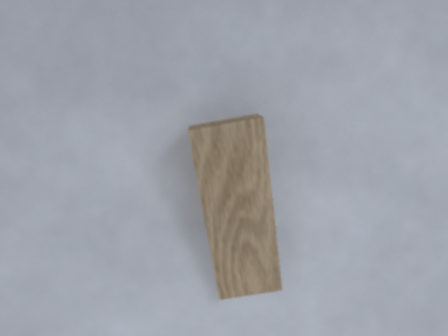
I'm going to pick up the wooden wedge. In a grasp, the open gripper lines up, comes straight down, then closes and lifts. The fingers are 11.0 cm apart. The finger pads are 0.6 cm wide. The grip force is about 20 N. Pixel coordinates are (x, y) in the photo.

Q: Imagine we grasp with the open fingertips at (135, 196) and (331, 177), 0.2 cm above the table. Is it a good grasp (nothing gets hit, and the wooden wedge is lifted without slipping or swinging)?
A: Yes
